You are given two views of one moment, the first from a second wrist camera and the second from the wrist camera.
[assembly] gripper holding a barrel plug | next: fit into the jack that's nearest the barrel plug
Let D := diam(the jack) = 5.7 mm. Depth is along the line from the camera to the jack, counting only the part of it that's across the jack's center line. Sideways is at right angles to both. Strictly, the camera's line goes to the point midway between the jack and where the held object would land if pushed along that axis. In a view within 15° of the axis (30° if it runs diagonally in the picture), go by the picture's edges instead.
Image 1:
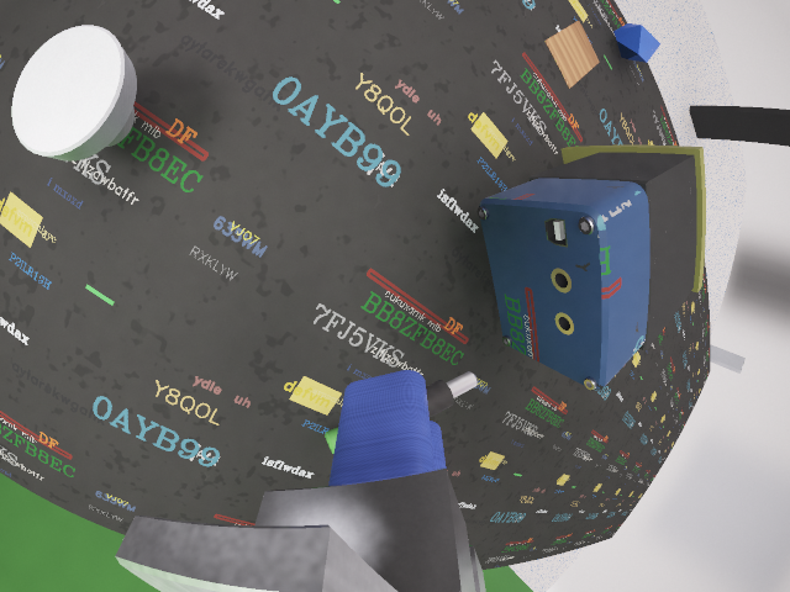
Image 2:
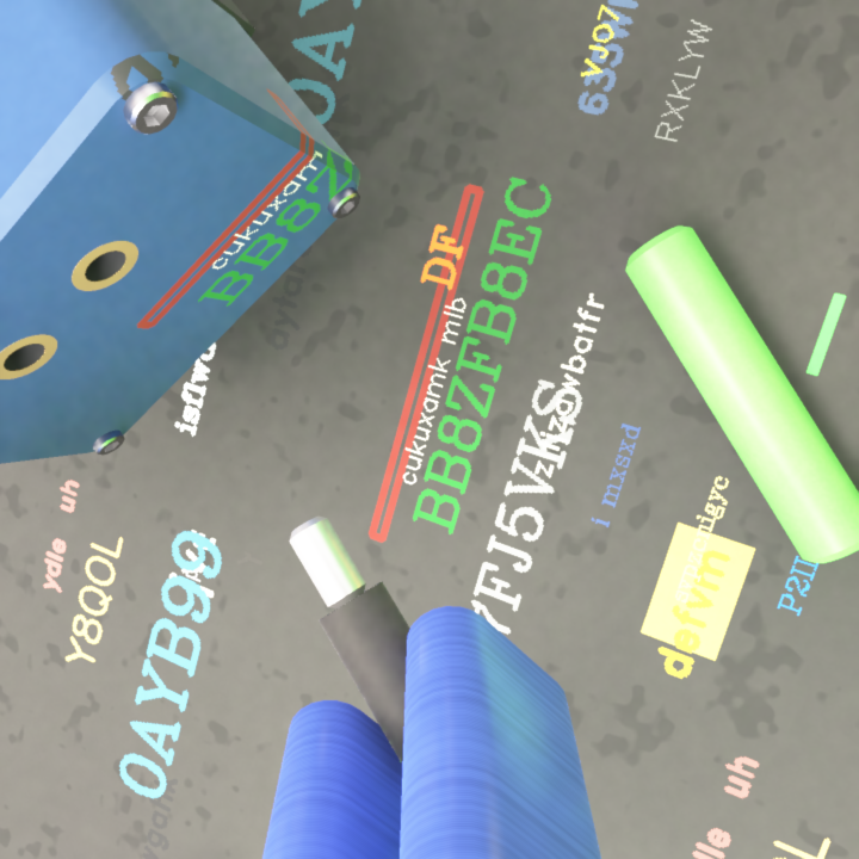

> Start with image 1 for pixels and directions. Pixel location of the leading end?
(473, 378)
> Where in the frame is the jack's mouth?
(564, 323)
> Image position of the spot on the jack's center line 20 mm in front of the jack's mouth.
(528, 350)
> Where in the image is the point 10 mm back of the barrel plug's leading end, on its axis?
(448, 391)
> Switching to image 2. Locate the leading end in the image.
(305, 524)
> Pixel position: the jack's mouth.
(105, 266)
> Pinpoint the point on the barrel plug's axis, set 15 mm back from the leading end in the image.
(367, 629)
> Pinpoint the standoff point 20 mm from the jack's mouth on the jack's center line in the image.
(194, 385)
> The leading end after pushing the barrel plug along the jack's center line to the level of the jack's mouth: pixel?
(120, 274)
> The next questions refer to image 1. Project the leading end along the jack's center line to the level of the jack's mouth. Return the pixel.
(557, 318)
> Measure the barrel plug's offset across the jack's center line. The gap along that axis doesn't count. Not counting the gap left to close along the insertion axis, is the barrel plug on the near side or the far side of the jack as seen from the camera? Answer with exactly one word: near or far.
far
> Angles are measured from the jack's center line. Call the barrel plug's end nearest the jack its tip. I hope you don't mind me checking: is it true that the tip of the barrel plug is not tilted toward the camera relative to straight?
Yes
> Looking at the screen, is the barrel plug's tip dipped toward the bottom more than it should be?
Yes
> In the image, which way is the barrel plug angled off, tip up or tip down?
Tip down
